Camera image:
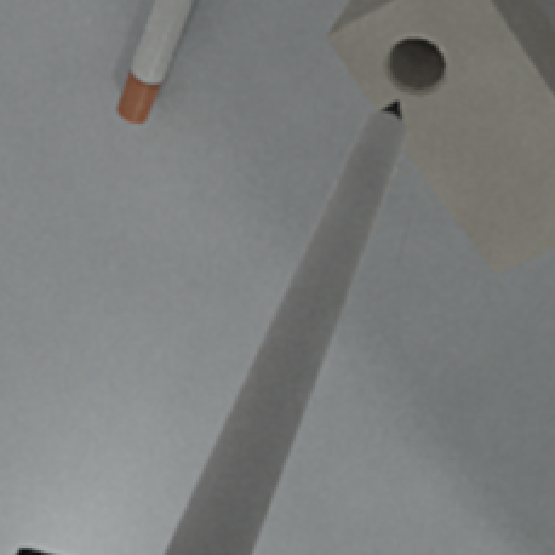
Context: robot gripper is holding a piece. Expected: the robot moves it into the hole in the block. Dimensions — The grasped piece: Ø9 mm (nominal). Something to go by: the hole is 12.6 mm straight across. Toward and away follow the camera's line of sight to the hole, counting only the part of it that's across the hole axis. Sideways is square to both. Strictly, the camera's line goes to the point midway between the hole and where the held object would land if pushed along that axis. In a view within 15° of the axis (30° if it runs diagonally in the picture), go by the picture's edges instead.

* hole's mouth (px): x=416, y=65
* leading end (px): x=397, y=102
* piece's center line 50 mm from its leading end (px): x=338, y=242
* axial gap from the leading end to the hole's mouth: 19.0 mm
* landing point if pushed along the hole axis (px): x=412, y=65
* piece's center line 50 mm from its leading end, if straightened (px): x=342, y=230
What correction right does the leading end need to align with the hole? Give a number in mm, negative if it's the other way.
0.6
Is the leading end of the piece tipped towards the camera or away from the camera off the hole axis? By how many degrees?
towards, 3 degrees
